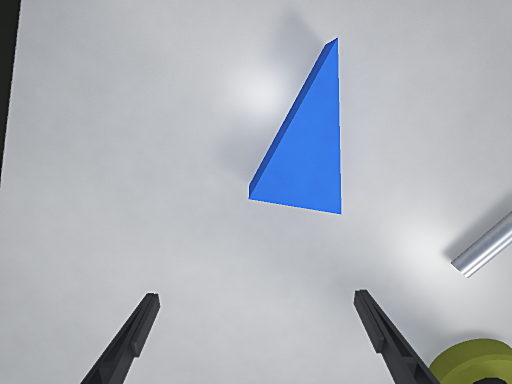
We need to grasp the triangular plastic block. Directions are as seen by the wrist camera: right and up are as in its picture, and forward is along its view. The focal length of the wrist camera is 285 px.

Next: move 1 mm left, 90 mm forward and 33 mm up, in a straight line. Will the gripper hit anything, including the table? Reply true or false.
true

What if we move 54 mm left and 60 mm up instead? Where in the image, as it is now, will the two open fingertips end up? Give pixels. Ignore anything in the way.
[16, 140] and [210, 137]
